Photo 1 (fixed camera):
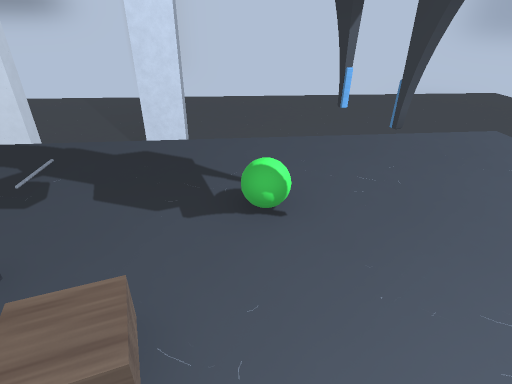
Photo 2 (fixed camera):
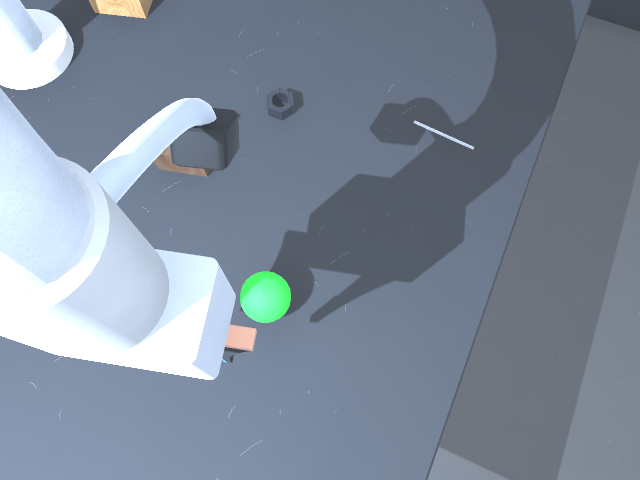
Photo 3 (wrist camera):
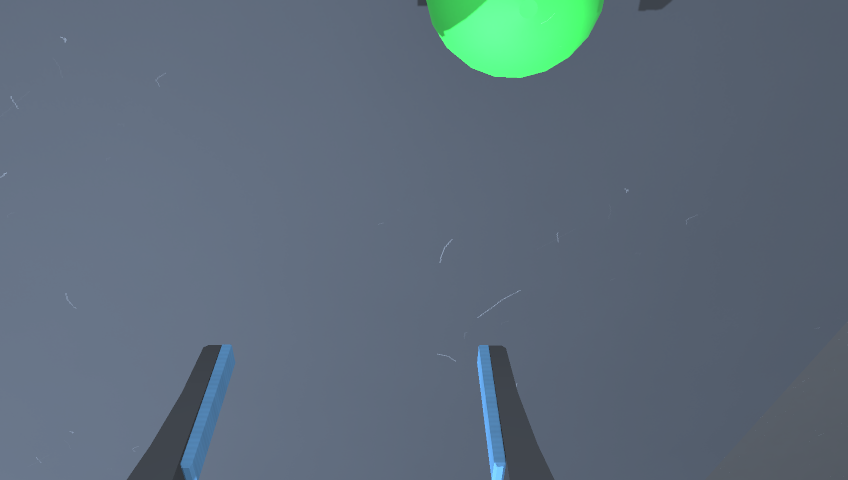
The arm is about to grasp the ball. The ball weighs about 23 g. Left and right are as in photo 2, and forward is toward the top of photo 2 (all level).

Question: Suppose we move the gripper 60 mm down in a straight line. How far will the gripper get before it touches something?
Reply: All the way
